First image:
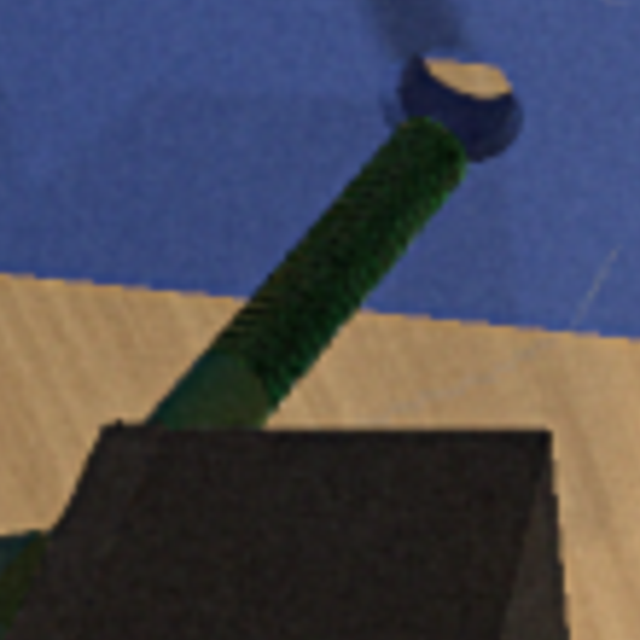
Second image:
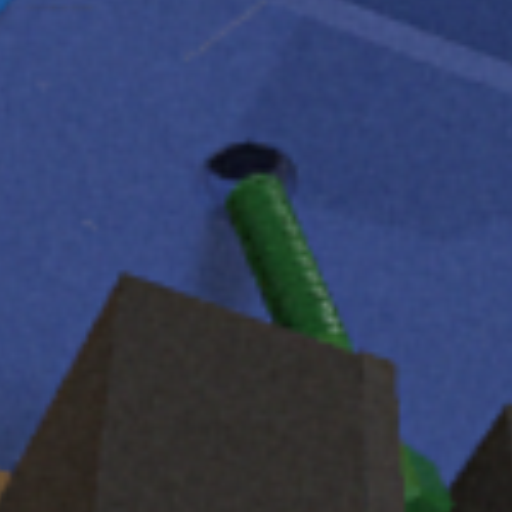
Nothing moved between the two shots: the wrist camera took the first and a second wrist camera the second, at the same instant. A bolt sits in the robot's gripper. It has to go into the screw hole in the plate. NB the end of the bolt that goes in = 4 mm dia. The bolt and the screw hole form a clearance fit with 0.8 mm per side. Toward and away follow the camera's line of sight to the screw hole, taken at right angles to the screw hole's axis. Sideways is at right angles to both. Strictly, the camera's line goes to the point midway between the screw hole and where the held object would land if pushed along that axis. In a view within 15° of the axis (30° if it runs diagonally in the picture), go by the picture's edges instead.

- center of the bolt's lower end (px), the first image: (434, 148)
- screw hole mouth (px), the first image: (450, 106)
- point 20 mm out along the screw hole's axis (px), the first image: (265, 510)
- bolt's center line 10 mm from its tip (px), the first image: (288, 323)
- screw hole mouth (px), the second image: (245, 183)
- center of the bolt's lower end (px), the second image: (253, 195)
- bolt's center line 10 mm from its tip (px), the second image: (302, 312)
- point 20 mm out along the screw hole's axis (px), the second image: (266, 410)
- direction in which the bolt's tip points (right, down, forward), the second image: [-0.34, -0.62, 0.71]
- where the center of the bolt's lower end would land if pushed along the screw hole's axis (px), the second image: (251, 177)
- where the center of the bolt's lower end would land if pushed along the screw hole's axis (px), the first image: (448, 117)
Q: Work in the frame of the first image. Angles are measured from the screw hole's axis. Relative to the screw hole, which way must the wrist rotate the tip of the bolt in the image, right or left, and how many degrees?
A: Left, 14 degrees
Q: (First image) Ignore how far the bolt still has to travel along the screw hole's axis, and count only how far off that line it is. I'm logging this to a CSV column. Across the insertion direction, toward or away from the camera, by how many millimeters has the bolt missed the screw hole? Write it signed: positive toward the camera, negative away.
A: -0.6
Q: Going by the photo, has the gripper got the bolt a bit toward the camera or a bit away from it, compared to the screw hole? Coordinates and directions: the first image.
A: A bit away from the camera, 0.6 mm.
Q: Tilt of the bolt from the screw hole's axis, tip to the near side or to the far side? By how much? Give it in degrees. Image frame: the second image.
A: 8° to the near side
